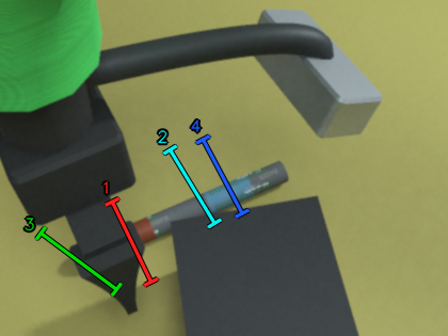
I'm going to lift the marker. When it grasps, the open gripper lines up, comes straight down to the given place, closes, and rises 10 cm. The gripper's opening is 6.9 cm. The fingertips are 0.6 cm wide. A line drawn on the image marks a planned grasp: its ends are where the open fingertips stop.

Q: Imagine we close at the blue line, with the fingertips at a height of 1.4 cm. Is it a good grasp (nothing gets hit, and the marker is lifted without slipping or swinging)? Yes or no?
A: No
